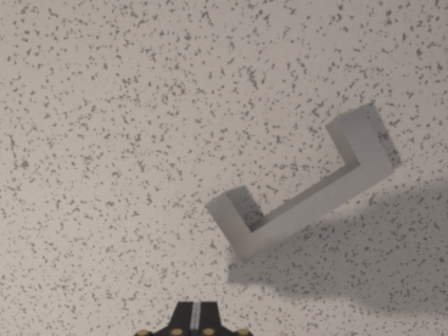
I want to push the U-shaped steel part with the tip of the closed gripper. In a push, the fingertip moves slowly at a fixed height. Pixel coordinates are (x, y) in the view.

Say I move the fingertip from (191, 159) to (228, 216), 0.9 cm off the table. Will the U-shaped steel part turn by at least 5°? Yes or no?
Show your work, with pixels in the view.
In the view, it goes mostly down.
The center of mass is at (299, 197).
The push's line passes left of the center of mass.
Pushing down, left of the center of mass, turns it counterclockwise.
Answer: Yes
